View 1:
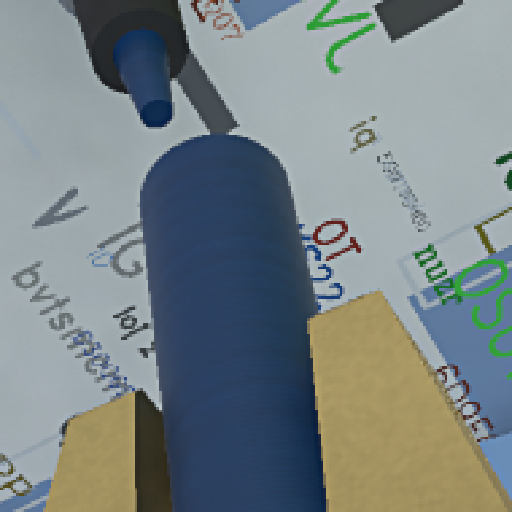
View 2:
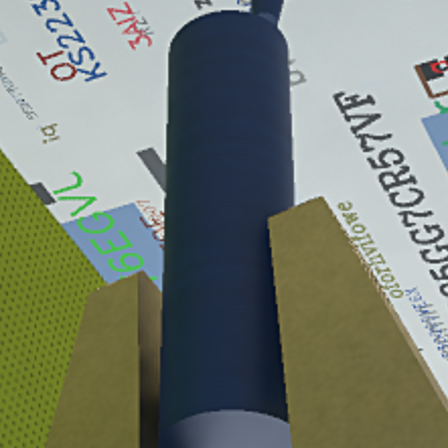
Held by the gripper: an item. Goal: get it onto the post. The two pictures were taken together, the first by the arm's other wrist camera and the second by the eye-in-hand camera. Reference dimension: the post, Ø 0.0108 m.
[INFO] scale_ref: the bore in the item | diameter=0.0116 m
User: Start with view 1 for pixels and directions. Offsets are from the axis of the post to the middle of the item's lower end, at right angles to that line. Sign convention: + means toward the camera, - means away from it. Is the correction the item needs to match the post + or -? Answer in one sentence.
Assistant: The correction is +.

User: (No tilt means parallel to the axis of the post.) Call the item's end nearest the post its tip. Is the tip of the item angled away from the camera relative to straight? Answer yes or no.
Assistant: yes

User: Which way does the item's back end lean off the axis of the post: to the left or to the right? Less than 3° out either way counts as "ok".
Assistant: left

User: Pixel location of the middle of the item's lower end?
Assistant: (214, 197)

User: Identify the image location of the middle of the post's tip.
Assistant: (157, 114)

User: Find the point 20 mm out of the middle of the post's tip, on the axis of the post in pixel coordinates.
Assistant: (194, 244)

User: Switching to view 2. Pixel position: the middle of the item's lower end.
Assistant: (228, 53)

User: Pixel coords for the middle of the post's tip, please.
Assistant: (264, 23)

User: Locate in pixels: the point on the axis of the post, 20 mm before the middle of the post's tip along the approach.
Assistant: (252, 137)

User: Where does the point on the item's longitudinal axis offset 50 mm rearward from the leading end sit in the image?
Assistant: (231, 426)

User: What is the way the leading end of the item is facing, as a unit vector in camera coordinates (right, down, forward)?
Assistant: [0.05, -0.81, 0.58]

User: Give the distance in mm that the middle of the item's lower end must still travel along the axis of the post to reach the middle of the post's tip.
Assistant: 9.7 mm

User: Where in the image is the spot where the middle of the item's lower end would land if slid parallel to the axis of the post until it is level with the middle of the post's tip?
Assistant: (234, 0)

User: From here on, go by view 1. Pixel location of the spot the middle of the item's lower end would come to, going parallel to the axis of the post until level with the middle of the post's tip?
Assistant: (196, 137)

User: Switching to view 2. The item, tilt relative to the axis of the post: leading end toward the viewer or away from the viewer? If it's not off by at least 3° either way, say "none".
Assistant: toward

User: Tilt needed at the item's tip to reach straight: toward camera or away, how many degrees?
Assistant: Away, 4°
